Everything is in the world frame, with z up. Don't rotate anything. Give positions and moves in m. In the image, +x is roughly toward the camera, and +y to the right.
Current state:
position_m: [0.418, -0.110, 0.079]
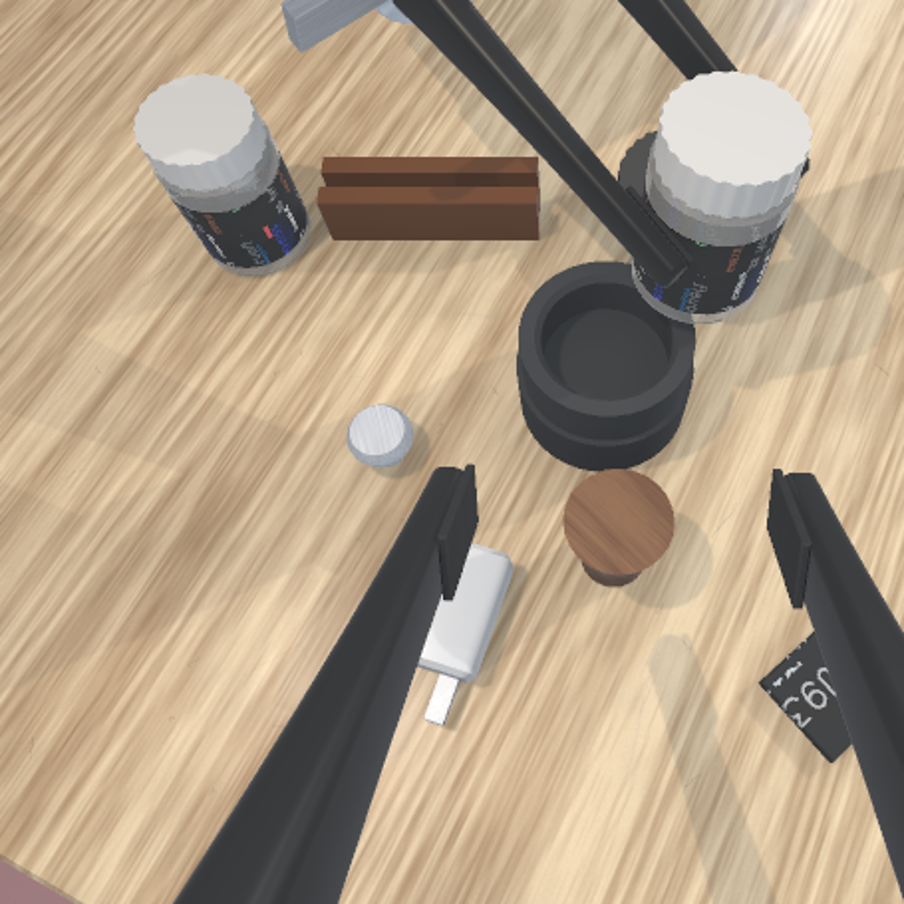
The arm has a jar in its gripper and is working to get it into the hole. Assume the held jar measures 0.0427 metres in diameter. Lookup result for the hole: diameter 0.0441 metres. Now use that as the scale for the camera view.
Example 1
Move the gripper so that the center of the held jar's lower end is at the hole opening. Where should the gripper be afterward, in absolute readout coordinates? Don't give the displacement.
[0.442, -0.137, 0.075]
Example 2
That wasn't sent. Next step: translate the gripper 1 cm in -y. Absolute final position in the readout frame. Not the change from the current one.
[0.418, -0.120, 0.079]
